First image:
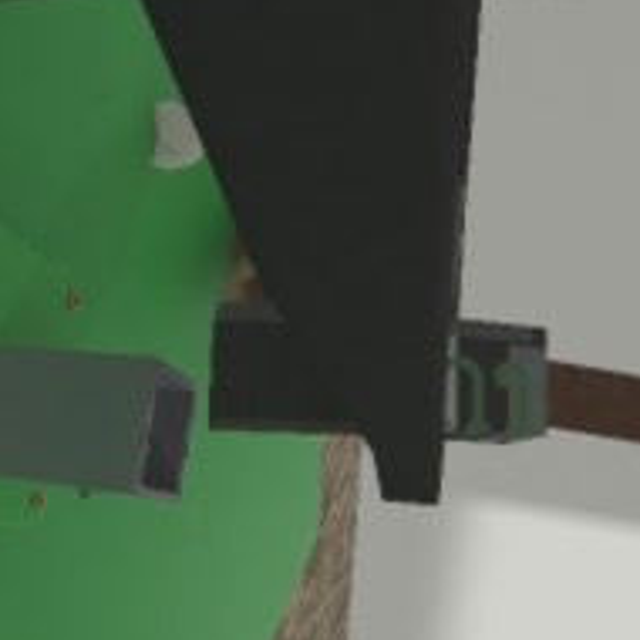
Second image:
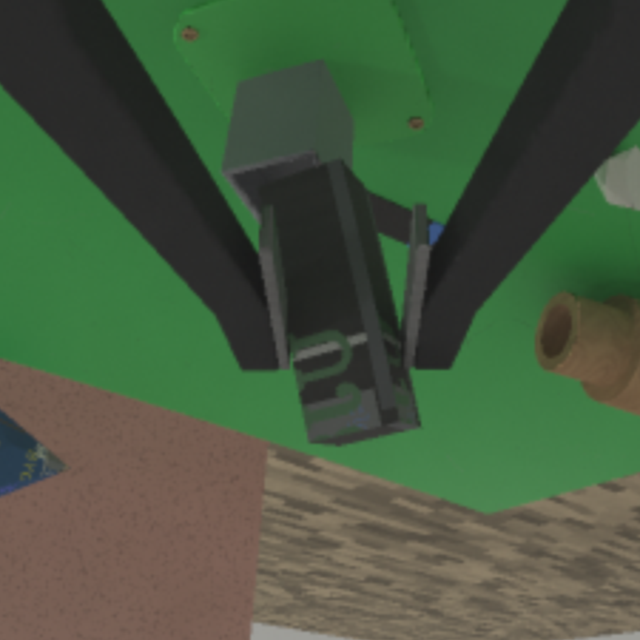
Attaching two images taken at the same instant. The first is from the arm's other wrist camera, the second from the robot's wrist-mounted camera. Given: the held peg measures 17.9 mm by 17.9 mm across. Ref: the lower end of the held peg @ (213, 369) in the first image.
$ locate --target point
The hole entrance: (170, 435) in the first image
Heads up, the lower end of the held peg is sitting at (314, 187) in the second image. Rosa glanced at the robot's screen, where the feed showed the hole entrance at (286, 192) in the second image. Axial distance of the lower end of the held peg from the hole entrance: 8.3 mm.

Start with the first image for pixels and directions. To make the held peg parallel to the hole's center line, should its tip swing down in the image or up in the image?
Up
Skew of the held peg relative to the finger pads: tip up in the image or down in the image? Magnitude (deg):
Down, 11°
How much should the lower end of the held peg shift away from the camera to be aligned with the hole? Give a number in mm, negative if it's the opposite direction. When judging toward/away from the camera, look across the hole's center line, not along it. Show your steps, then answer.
The first image: tip at (213, 369), hole at (170, 435)
The second image: tip at (314, 187), hole at (286, 192)
Let g be the gap along the axis, d the offset away from the first image's camera, and s the offset downward in the first image
s ≈ -11.6 mm
In the first image it looks 5.2 mm out along the axis: 0.94 g + 0.35 d + 0.01 s = 5.2
In the second image it looks 5.5 mm across the axis (right is positive): 0.58 d - 0.82 s = 5.5
Solving: g = 8.2 mm, d = -6.9 mm
=> +6.9
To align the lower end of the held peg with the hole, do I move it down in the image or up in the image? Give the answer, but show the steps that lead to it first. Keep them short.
Tip at (213, 369), hole at (170, 435)
Gap along the axis ≈ 8.3 mm
Pushed straight in, it lands at (165, 364)
Its miss has a component of 69.9 px up in the image
Scale that way ≈ 6.04 px/mm
Offset = 69.9 / 6.04 = 11.6 mm
=> Down
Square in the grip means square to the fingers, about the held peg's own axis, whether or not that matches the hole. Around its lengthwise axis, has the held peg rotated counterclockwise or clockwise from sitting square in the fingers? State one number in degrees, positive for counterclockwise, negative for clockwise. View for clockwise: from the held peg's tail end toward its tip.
+18
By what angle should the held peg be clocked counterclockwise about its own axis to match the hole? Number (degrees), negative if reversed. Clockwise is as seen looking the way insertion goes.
-1
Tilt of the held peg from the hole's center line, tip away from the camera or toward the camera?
Toward
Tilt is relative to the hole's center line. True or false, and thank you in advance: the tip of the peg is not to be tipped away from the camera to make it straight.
False
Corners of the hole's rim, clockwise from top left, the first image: (161, 370), (196, 391), (179, 493), (142, 484)
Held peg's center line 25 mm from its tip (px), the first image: (367, 376)
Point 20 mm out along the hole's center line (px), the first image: (284, 450)
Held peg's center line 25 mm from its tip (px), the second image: (338, 297)
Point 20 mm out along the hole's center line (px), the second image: (278, 262)
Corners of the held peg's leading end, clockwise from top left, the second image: (257, 186), (340, 157), (367, 188), (291, 213)
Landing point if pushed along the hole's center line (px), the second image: (316, 159)
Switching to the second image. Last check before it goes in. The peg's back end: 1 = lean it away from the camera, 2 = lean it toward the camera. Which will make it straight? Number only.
2
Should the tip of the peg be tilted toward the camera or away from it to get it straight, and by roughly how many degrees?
Away from the camera, 15°
